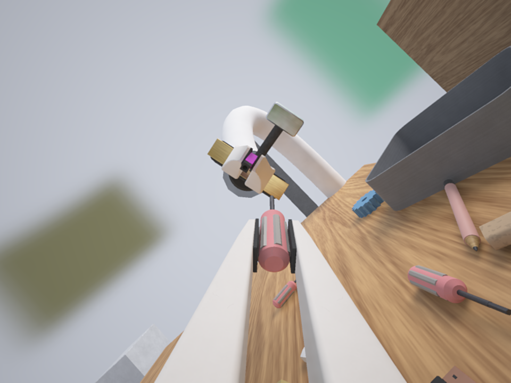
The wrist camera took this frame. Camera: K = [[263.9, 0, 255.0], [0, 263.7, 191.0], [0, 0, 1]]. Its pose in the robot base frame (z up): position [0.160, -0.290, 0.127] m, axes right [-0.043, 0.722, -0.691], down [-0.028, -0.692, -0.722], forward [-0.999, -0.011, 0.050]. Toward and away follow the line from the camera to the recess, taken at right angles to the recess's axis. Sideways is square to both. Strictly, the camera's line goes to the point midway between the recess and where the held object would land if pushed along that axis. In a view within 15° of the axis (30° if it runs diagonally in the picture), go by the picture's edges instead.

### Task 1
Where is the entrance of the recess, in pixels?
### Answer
(244, 167)
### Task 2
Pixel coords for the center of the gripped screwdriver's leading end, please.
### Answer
(271, 197)
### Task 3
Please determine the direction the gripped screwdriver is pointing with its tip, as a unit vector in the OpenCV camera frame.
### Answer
[0.04, -0.39, 0.92]
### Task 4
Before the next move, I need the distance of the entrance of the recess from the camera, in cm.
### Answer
18.5 cm
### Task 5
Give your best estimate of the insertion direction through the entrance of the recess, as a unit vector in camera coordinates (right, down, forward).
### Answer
[0.22, -0.41, 0.89]
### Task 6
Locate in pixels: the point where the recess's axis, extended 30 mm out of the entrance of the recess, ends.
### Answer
(232, 184)
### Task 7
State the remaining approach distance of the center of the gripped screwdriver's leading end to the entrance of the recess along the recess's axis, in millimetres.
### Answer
0 mm
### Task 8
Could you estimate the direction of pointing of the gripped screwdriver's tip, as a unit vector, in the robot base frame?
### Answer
[-0.91, 0.29, 0.30]
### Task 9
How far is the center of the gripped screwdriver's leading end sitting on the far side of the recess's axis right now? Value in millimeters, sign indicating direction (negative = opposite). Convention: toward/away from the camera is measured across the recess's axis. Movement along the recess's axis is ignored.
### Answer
10
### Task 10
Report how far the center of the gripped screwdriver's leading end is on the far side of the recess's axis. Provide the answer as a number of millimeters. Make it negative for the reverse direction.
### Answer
10
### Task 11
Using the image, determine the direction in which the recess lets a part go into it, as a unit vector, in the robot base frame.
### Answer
[-0.88, 0.43, 0.19]
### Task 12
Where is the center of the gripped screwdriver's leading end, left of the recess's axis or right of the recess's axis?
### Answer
right
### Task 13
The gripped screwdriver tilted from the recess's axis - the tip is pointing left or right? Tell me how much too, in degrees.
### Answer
8 degrees left
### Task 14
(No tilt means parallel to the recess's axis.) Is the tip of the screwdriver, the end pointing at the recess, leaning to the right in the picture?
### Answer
No
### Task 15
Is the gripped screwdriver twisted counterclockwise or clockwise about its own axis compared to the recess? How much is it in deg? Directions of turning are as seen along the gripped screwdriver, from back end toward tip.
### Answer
Can't tell exactly from this view: probably between 40 degrees clockwise and 15 degrees counterclockwise. I'd look again from closer, or from another side.
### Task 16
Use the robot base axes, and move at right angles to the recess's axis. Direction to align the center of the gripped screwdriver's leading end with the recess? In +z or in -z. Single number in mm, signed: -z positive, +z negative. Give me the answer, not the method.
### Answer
-28
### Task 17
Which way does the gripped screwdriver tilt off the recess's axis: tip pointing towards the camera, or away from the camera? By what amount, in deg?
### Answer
6 degrees away
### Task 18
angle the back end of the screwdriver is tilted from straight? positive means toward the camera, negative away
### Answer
+6°
